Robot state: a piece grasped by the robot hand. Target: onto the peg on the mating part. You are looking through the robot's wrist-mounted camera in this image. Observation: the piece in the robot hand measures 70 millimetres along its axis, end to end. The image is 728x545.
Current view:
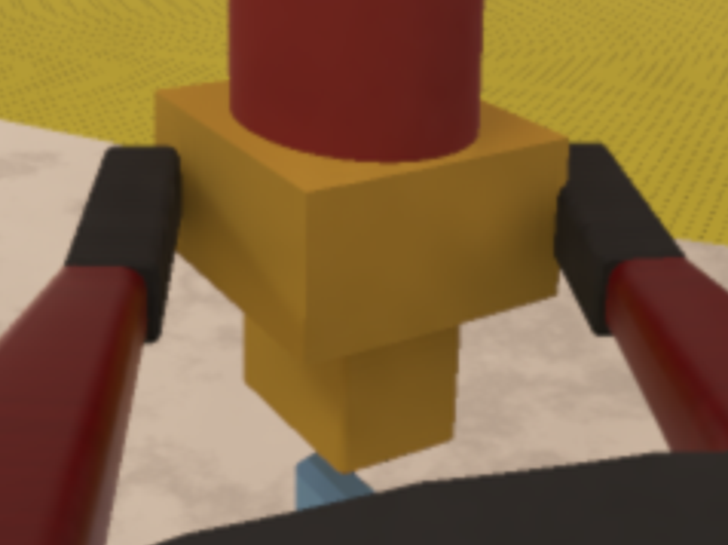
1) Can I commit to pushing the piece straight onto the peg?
Yes. It's lined up and straight, so push it straight on.

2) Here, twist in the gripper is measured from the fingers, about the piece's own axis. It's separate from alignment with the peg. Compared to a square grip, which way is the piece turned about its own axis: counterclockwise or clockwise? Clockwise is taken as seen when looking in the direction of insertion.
counterclockwise

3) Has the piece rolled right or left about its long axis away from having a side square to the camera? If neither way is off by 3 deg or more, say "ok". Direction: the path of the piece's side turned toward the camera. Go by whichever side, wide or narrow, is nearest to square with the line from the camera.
right

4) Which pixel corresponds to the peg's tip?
[340, 476]

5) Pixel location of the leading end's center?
[345, 411]

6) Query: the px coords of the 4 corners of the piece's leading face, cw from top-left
[240, 381], [348, 354], [457, 440], [341, 477]

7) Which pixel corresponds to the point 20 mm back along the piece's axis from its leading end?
[348, 241]

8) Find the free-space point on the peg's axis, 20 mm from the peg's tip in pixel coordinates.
[344, 315]

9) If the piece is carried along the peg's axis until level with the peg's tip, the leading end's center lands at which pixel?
[343, 475]

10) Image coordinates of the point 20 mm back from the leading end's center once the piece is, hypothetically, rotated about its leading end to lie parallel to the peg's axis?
[348, 241]
